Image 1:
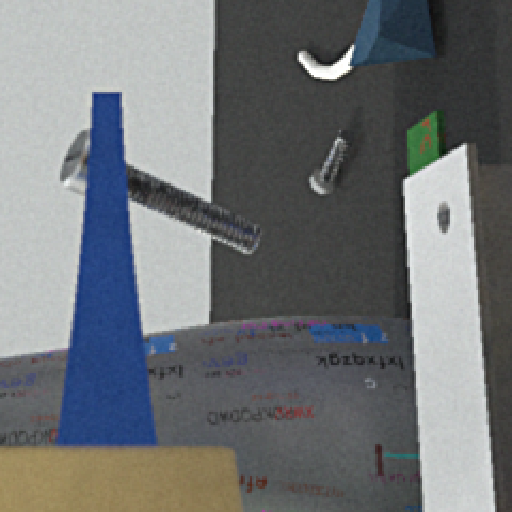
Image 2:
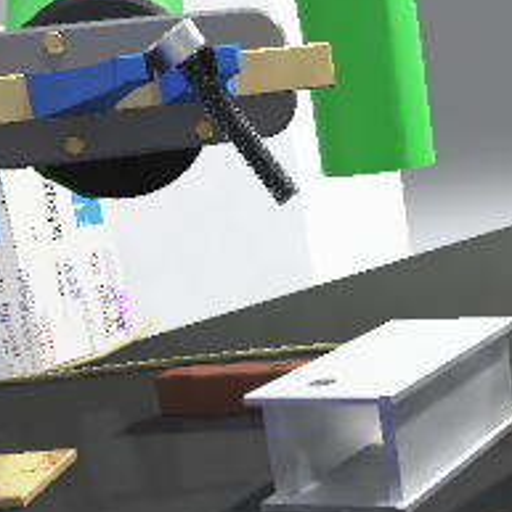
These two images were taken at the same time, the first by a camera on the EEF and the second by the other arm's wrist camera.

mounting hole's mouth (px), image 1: [443, 216]
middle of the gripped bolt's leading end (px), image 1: [253, 239]
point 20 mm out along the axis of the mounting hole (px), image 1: [340, 214]
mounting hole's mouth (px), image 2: [322, 382]
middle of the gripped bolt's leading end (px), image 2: [289, 197]
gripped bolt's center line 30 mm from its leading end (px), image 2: [194, 73]
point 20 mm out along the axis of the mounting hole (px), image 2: [308, 288]
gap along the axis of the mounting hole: 37.8 mm
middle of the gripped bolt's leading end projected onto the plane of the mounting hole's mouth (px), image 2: [315, 375]
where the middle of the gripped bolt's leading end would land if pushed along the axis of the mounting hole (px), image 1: [455, 244]
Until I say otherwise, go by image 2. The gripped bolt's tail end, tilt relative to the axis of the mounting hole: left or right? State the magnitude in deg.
left, 30 degrees
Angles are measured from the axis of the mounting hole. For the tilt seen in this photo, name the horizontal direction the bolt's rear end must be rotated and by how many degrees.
Right, 30°
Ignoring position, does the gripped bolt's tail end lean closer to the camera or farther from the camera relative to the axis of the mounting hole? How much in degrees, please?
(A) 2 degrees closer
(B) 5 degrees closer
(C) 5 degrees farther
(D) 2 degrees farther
B
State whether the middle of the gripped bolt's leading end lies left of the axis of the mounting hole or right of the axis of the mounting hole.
left
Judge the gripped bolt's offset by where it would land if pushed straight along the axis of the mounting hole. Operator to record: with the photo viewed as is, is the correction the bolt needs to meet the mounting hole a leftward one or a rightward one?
Rightward
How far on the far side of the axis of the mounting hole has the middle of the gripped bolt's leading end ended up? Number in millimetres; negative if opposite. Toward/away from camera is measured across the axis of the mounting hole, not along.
7.4
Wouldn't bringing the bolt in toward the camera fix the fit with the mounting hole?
Yes
